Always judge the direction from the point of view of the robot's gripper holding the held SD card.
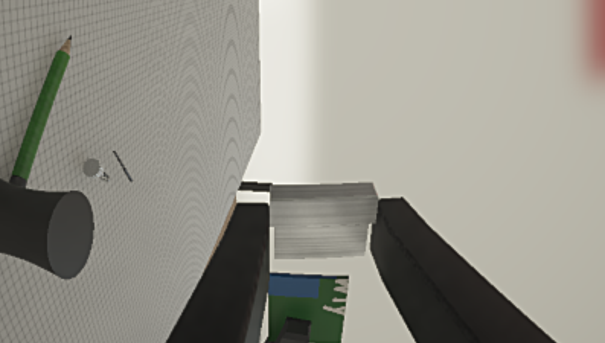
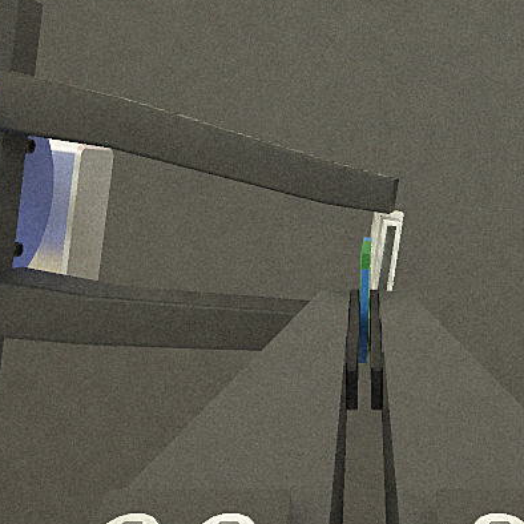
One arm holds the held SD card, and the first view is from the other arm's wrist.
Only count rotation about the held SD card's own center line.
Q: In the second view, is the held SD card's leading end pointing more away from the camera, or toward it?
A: away
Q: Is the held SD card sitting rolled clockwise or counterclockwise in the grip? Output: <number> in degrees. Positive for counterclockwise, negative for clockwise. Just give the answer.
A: -2
